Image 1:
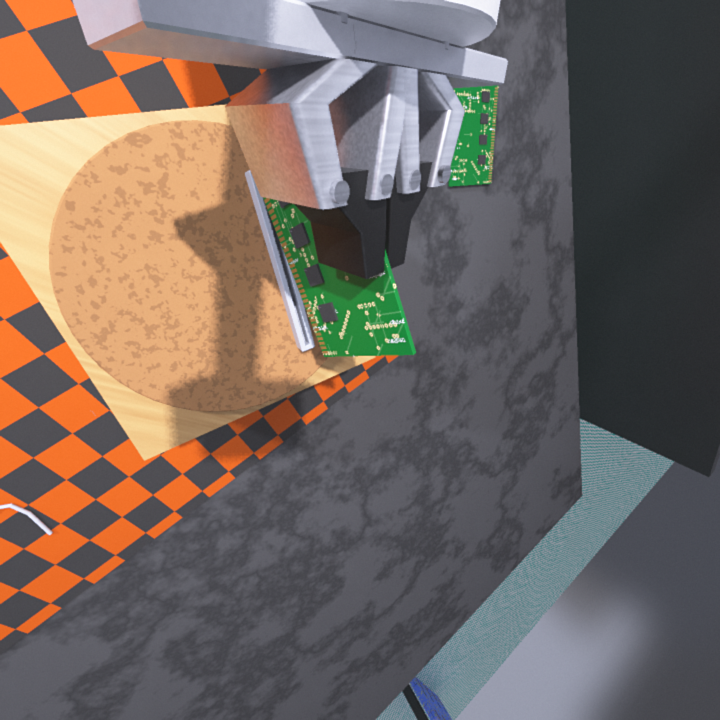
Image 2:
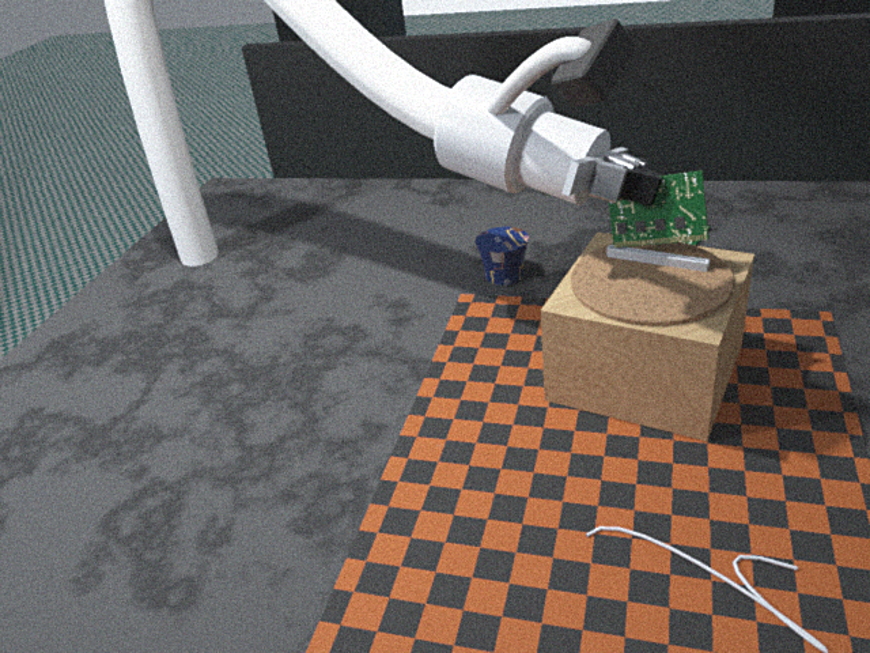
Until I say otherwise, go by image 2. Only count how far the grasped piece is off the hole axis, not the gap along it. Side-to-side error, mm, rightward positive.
2 mm
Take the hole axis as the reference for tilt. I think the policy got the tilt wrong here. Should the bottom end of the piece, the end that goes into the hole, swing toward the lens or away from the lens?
away
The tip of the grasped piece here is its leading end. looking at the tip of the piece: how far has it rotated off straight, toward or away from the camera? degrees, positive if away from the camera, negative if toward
-19.7°
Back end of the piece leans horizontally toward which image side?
Left
